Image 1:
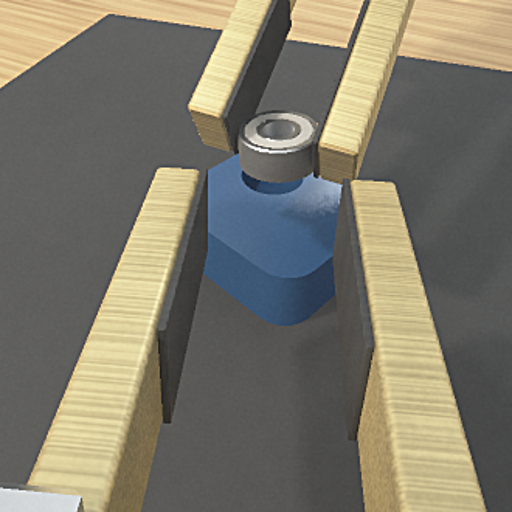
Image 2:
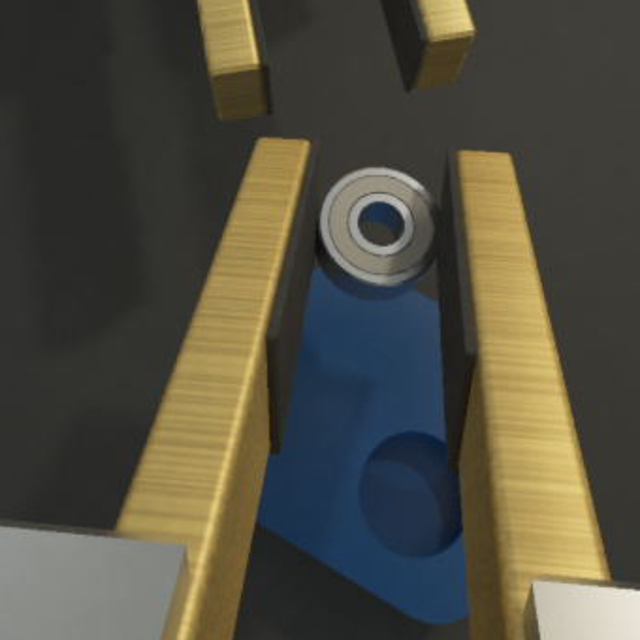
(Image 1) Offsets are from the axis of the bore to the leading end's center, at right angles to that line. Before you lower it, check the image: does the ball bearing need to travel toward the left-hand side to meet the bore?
Yes
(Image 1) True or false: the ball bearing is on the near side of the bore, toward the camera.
True
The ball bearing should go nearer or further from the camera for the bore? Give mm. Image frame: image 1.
Further, 30 mm.
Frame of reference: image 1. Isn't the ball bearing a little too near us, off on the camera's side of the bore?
Yes
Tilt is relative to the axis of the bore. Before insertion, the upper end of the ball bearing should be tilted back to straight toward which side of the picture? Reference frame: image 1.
Right
